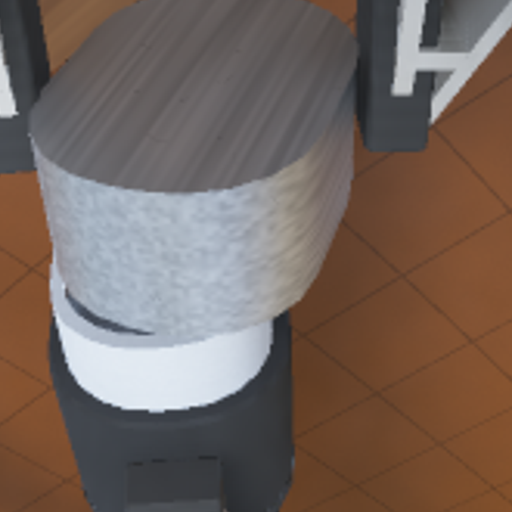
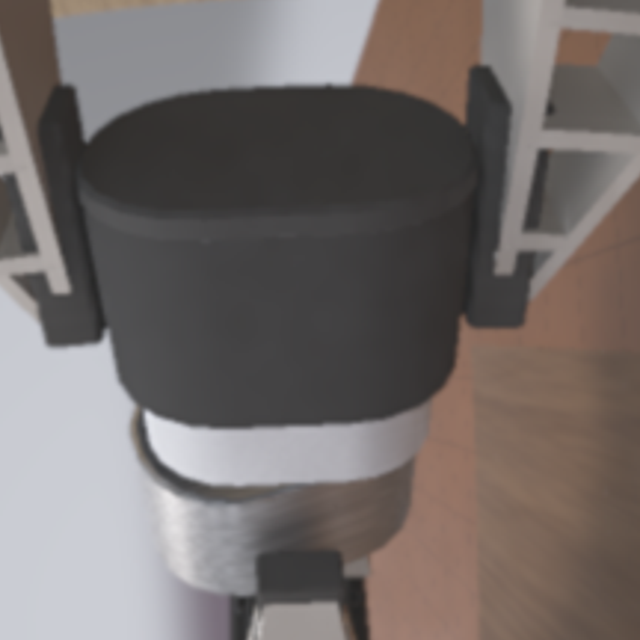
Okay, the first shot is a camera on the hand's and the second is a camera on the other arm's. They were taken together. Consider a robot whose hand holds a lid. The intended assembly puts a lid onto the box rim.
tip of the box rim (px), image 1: (158, 239)
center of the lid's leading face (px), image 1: (208, 213)
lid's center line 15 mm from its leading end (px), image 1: (201, 104)
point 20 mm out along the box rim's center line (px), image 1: (138, 100)
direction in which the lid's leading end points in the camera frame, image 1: [0.06, 0.57, 0.82]
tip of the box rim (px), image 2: (288, 411)
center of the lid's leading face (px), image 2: (274, 409)
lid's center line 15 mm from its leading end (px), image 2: (278, 484)
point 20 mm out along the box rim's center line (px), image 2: (293, 517)
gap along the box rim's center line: 5.0 mm
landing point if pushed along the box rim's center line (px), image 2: (273, 381)
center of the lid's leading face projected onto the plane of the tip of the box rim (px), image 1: (211, 245)
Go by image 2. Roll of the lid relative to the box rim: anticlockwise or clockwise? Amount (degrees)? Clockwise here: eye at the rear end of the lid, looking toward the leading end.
clockwise, 22 degrees
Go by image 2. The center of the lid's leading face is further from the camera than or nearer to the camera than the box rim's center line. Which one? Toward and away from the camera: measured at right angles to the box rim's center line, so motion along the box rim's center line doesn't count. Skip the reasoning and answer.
further
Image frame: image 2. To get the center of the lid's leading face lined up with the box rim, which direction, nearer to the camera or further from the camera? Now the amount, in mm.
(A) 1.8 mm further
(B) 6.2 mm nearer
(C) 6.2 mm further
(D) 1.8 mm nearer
B
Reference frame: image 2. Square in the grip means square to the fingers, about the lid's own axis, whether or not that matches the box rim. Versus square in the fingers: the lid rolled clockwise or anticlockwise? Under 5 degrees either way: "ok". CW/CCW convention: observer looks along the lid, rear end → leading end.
clockwise
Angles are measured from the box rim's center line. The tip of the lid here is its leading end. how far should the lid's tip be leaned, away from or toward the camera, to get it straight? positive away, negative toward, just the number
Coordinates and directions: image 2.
+2°
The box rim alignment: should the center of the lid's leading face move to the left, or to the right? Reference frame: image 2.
right
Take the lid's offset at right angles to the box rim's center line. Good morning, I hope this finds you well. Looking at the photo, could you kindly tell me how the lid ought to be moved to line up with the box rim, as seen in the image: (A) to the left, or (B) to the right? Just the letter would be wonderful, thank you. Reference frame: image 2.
B
